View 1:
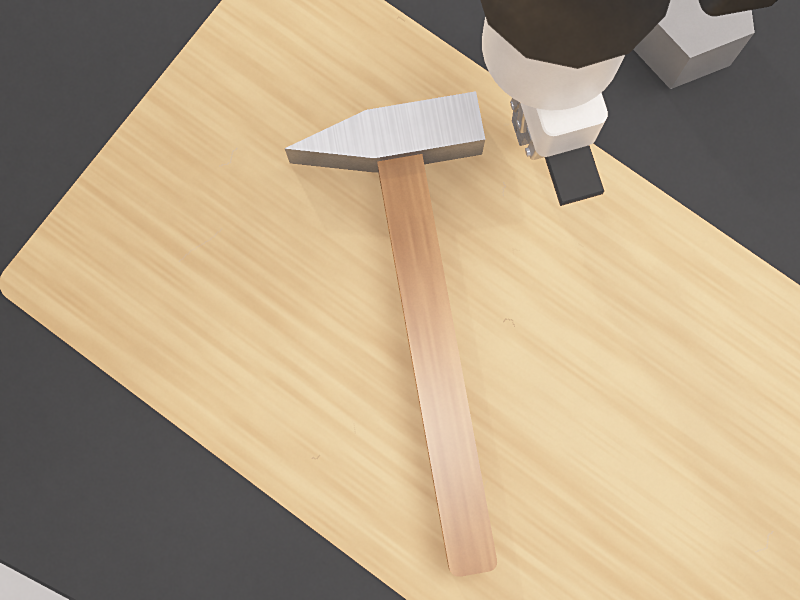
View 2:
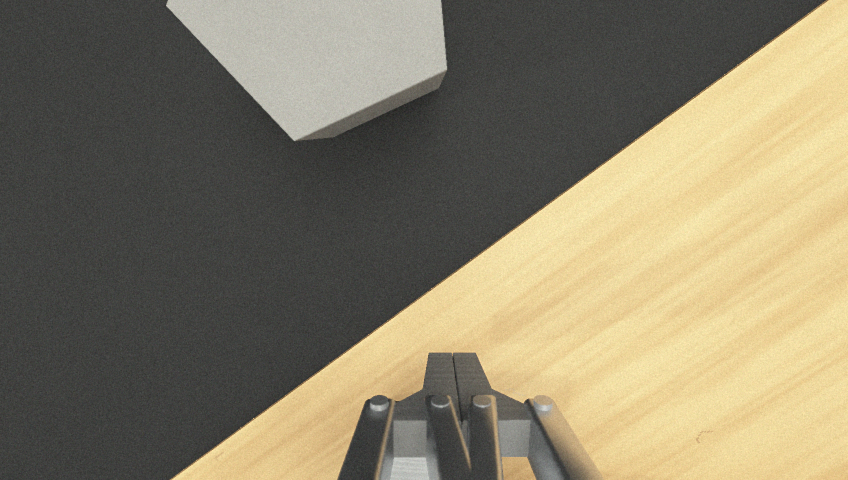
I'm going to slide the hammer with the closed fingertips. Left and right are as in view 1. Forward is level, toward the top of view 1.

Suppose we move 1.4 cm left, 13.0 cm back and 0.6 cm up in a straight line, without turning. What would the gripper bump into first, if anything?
Nothing
